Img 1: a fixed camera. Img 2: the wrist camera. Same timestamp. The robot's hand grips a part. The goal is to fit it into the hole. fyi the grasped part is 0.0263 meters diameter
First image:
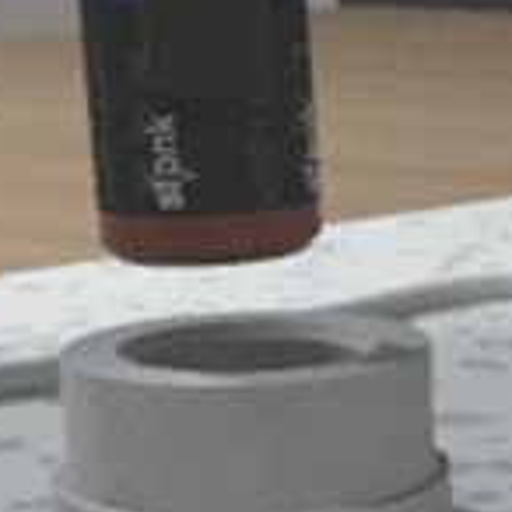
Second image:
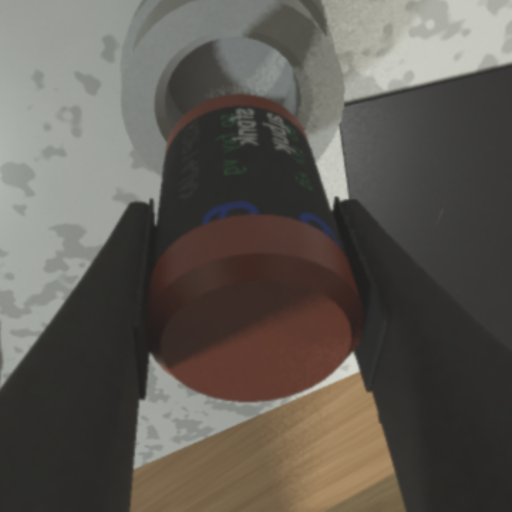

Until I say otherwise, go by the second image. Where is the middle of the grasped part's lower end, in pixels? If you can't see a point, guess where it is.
(236, 153)
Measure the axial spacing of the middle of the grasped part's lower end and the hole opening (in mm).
11.7
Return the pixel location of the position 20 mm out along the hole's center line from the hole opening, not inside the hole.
(241, 159)
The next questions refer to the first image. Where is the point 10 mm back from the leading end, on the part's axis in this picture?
(207, 171)
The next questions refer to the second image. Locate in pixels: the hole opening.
(233, 107)
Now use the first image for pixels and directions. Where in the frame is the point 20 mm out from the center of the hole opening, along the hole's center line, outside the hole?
(242, 185)
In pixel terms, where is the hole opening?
(249, 345)
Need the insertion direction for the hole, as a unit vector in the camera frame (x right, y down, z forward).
[-0.02, 0.97, 0.22]
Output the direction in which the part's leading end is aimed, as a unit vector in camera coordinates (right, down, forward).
[0.02, 0.98, 0.22]
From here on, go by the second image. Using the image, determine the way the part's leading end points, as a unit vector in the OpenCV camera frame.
[-0.04, -0.56, 0.83]
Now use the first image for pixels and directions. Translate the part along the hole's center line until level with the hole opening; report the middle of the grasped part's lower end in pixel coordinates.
(218, 346)
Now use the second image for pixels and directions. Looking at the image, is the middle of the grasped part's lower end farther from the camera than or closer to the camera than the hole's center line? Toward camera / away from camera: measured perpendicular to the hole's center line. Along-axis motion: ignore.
Farther
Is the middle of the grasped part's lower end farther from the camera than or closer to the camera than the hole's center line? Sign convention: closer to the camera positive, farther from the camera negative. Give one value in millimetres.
-3.7
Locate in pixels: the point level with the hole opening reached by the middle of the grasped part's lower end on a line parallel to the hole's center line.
(232, 124)
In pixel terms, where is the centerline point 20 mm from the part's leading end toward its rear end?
(243, 223)
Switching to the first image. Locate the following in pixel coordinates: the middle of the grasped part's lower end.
(214, 252)
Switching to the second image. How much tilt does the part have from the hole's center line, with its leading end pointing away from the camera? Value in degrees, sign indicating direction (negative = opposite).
-1.7
